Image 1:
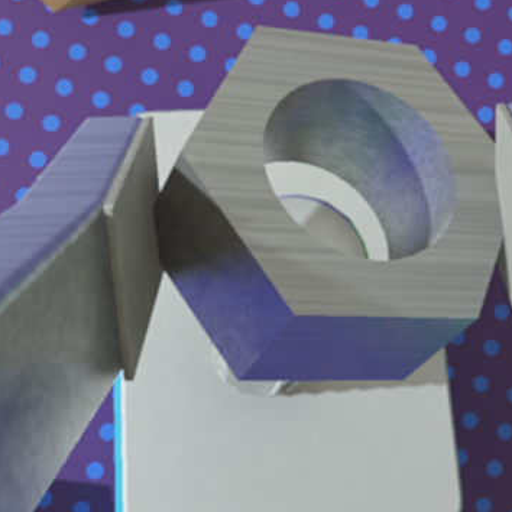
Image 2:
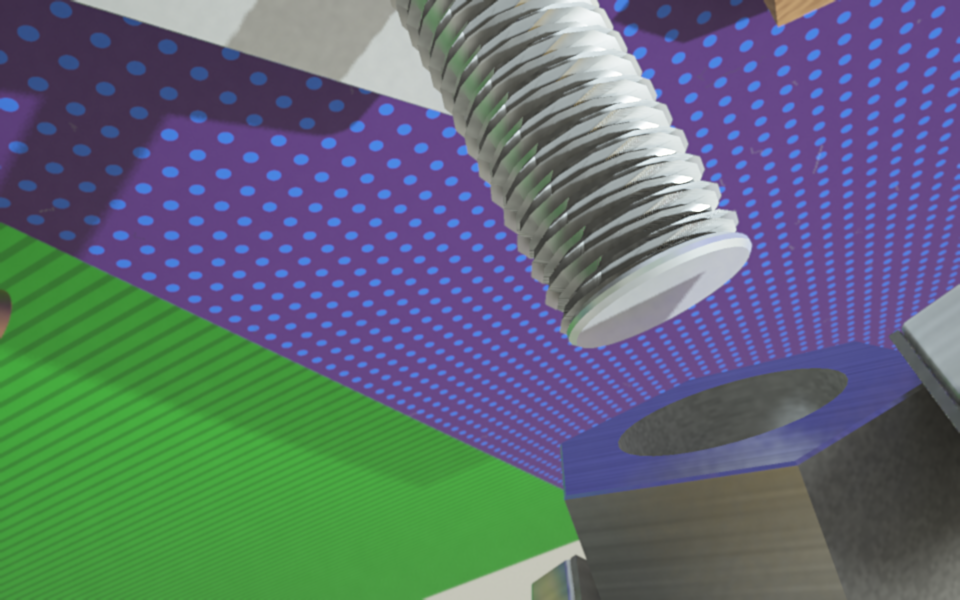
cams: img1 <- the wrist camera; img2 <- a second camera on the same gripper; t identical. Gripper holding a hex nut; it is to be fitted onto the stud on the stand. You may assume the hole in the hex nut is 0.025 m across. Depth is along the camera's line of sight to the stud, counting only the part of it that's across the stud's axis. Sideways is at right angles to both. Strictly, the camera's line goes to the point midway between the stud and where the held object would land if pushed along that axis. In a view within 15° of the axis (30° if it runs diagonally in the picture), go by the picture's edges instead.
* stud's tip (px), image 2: [662, 300]
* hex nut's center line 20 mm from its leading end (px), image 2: [789, 580]
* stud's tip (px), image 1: [293, 269]
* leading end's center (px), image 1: [303, 241]
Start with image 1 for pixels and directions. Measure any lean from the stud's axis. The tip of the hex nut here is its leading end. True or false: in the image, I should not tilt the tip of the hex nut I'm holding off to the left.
True
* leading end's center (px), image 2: [727, 409]
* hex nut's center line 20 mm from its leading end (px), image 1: [361, 166]
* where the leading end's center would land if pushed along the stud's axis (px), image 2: [664, 301]
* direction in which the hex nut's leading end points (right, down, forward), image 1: [-0.36, 0.54, 0.76]
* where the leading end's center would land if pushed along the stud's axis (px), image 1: [294, 263]
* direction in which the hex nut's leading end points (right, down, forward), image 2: [-0.35, -0.94, -0.01]
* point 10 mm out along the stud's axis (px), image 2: [706, 378]
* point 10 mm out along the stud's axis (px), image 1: [299, 254]
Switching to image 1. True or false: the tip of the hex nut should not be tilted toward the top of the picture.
False
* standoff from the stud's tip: 14 mm
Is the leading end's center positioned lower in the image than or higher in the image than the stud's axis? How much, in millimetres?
higher, 1 mm
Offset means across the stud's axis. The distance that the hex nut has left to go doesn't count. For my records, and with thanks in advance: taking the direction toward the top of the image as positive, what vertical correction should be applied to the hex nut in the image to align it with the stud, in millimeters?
-1 mm
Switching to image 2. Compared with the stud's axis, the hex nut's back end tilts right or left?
left
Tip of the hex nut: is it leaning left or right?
Right.
